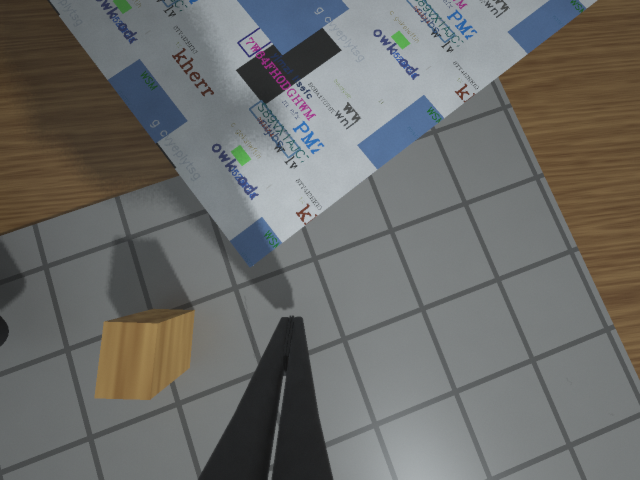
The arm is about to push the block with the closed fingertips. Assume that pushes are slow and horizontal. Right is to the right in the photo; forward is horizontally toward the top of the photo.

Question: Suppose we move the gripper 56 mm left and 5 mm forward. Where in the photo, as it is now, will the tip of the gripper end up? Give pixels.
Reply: [171, 313]

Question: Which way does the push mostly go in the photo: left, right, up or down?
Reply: left

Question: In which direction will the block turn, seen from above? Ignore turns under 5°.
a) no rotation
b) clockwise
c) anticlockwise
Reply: c
